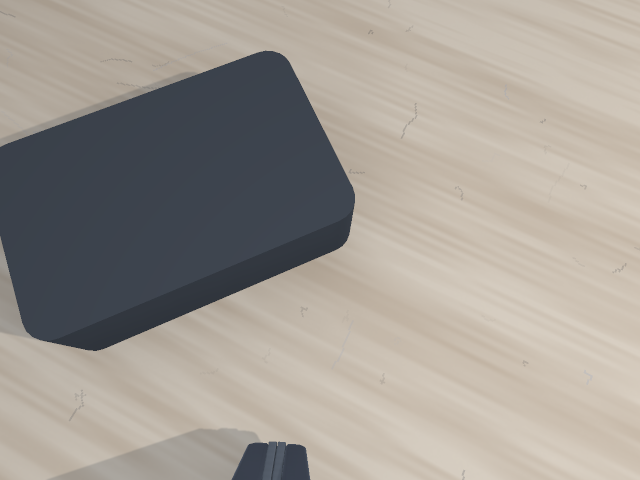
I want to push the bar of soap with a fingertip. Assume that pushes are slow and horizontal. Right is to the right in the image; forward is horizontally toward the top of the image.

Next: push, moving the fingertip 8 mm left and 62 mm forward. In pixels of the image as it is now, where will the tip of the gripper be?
(253, 216)

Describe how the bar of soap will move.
It slides, and turns counterclockwise by about 20° (seen from above).
